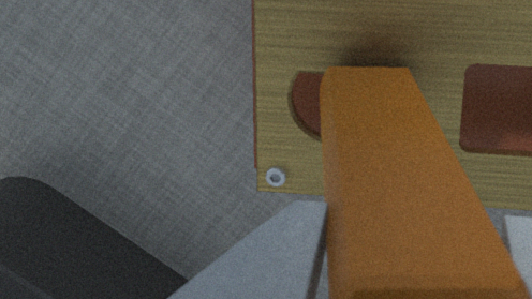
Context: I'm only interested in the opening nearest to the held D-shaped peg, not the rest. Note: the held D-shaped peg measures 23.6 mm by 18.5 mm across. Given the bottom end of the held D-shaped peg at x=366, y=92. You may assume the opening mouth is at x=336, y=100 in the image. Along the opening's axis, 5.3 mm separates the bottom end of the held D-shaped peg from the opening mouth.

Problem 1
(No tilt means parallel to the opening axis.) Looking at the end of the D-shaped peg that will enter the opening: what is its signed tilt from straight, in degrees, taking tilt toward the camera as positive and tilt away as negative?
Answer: -7°

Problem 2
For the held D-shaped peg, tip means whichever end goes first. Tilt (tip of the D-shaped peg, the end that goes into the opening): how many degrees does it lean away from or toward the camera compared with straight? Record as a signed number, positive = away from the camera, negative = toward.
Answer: 7°

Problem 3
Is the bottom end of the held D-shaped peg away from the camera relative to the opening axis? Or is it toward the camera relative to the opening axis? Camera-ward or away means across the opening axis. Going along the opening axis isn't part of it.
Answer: Toward

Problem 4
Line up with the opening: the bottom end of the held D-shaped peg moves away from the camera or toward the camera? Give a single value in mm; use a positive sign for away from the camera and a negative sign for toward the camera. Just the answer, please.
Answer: 6.5

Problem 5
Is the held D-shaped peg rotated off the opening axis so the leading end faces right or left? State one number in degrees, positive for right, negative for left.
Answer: -7
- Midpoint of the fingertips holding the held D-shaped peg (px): x=413, y=226
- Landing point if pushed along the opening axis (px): x=368, y=84
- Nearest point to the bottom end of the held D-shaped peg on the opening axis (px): x=333, y=108
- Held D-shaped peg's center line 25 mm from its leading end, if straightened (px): x=358, y=135
